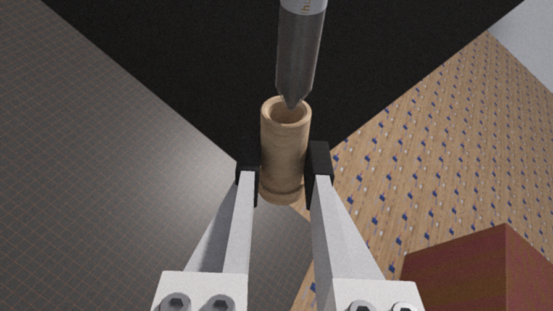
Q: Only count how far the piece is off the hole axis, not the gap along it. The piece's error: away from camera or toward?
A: Toward the camera.

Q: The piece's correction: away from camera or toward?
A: Away from the camera.

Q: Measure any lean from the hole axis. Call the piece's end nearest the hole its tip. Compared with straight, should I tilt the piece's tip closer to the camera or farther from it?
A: Closer to the camera.

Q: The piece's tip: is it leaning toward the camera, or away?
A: away

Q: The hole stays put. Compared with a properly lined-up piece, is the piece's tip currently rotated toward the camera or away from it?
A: The tip is rotated 6.1° away from the camera.

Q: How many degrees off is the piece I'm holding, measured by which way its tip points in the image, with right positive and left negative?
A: -1.7°

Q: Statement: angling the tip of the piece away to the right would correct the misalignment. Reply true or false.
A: true

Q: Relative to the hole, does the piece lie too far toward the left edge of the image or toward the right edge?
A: It lies too far toward the right edge.
